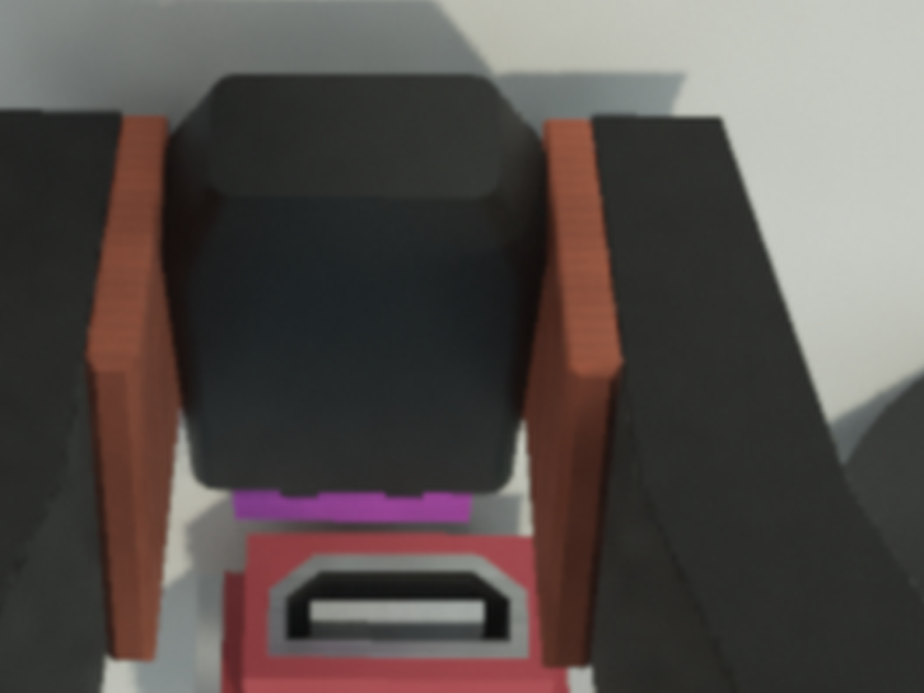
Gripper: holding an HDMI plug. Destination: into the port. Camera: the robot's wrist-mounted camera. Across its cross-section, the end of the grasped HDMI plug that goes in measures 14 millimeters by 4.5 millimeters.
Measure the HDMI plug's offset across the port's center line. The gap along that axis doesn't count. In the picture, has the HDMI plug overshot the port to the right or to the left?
It has overshot to the left.
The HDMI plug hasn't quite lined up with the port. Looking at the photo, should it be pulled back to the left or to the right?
It should be pulled back to the right.
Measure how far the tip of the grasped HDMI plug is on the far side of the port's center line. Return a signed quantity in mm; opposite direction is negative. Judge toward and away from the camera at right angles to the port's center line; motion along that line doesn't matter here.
1.5
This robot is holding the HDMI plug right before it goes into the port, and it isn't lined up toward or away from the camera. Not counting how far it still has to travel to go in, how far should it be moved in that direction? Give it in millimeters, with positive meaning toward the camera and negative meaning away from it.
+1.5 mm
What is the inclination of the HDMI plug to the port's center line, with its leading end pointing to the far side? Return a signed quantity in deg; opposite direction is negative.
3.7
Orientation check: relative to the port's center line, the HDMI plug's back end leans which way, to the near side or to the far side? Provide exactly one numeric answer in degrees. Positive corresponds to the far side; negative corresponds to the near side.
-3.7
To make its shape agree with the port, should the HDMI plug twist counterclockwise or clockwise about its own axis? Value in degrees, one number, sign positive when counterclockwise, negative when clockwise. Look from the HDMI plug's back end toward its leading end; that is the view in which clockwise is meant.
0.6
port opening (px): [397, 606]
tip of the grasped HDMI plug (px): [352, 488]
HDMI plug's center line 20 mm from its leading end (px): [353, 334]
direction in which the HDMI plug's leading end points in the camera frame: [0.03, 0.42, 0.91]
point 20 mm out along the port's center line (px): [406, 460]
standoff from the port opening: 13.4 mm
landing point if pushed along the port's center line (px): [350, 583]
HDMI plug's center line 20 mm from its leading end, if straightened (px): [354, 313]
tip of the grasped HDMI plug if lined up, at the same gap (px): [403, 512]
